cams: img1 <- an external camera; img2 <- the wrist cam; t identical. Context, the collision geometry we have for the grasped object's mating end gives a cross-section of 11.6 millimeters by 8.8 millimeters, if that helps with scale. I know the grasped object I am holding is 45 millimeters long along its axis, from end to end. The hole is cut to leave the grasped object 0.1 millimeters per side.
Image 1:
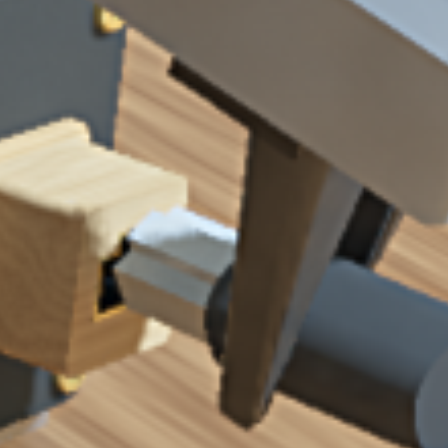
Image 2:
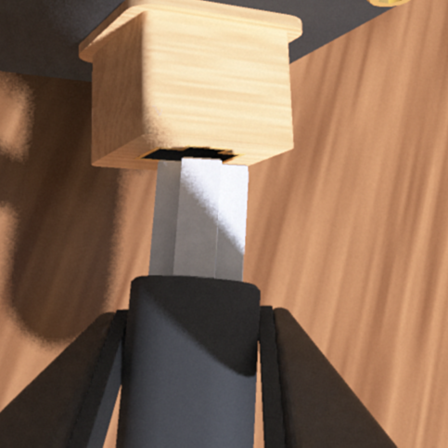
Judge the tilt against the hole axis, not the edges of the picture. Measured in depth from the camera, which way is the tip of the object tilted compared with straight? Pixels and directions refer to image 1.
Away from the camera
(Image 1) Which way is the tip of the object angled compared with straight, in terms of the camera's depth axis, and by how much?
Away from the camera, 5.2°
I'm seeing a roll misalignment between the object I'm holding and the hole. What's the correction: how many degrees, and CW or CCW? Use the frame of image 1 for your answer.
29.8° CW
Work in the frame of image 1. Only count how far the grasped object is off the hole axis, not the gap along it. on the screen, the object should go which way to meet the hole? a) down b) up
a
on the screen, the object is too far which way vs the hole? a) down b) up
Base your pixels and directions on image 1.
b
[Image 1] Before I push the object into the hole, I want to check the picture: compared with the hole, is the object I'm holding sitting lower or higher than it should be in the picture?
higher
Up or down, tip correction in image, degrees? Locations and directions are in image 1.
Down 2.5°
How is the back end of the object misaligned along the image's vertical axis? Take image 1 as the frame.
Tilted down
